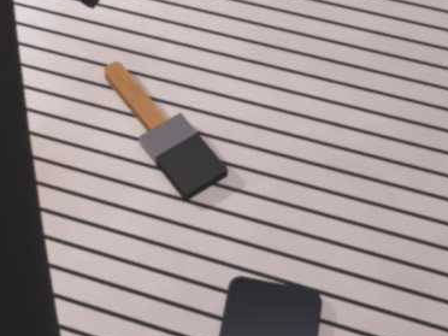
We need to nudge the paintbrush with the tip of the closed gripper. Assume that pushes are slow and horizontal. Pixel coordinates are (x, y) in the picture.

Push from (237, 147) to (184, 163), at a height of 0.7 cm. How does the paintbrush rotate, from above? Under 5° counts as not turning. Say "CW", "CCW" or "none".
CW

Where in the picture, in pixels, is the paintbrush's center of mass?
(164, 133)
